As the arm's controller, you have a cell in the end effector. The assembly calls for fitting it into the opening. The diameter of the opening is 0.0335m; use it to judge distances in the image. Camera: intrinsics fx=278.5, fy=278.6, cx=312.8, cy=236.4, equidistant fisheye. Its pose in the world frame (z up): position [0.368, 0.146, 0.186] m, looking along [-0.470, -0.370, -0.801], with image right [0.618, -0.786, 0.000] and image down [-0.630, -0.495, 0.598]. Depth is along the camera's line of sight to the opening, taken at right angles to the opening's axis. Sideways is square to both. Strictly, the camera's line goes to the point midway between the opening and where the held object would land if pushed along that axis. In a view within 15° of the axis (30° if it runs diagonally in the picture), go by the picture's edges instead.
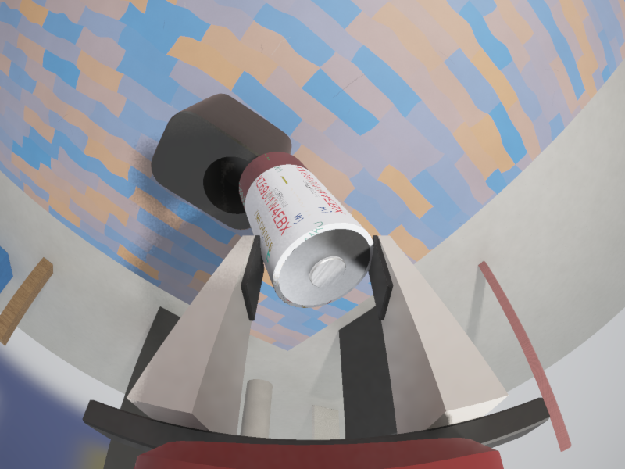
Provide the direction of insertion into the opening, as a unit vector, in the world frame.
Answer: [0.00, 0.00, -1.00]
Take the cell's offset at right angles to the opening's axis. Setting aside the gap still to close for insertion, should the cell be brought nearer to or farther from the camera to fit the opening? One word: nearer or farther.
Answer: farther
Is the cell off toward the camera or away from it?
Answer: toward
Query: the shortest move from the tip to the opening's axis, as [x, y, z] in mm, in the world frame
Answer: [-18.2, 14.8, 0.0]
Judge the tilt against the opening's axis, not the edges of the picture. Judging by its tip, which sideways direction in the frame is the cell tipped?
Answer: Left
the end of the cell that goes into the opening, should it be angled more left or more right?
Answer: right
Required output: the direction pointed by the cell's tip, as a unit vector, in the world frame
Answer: [-0.22, 0.29, -0.93]
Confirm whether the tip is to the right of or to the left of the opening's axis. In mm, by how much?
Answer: right, 18.2 mm
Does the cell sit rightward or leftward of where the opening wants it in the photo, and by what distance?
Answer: Rightward, 18.2 mm
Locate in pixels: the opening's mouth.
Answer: (233, 186)
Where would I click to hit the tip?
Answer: (273, 184)
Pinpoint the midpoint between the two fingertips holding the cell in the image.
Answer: (316, 252)
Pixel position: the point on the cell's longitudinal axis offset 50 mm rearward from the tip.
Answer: (313, 248)
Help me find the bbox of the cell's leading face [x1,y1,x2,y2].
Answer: [239, 151, 306, 215]
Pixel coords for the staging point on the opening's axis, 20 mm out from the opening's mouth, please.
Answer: (222, 206)
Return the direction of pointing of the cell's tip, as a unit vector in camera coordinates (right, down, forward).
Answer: [-0.37, -0.56, 0.74]
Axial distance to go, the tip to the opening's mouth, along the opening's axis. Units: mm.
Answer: 9.8 mm
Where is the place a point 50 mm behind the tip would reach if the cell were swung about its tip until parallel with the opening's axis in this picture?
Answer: (255, 254)
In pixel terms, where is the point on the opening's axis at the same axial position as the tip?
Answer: (228, 195)
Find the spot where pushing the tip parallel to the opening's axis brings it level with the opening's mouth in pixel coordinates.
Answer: (276, 176)
